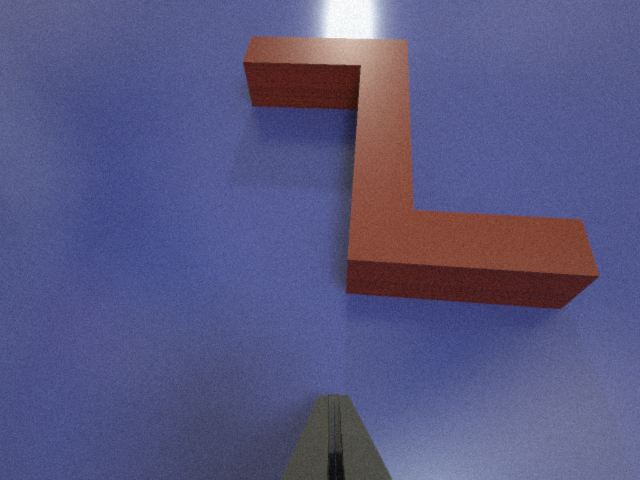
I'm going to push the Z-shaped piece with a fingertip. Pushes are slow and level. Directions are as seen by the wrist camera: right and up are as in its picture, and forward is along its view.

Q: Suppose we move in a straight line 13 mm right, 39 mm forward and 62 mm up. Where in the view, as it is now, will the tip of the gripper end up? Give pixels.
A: [361, 230]

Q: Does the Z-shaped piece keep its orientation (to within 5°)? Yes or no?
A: Yes

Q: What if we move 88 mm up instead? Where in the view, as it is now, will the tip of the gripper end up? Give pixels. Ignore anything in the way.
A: [333, 150]

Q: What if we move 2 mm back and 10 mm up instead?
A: [334, 383]
